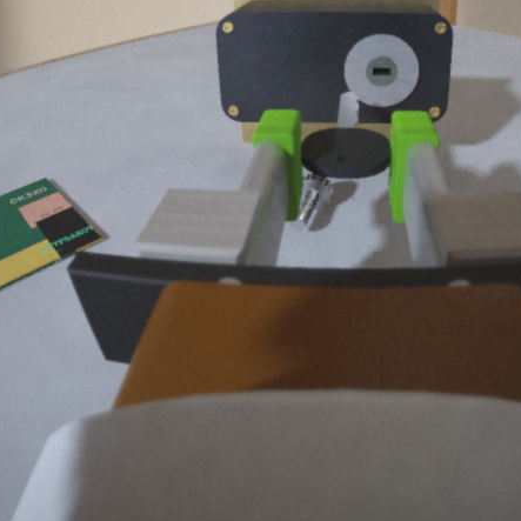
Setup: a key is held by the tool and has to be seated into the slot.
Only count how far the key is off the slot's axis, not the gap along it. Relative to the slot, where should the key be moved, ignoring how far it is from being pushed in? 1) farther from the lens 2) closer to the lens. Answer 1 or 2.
2

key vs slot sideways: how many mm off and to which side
13.1 mm, left

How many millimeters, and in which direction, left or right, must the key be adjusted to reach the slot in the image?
13.1 mm, right

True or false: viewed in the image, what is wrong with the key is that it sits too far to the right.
False

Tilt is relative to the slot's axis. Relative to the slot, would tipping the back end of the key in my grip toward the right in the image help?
Yes
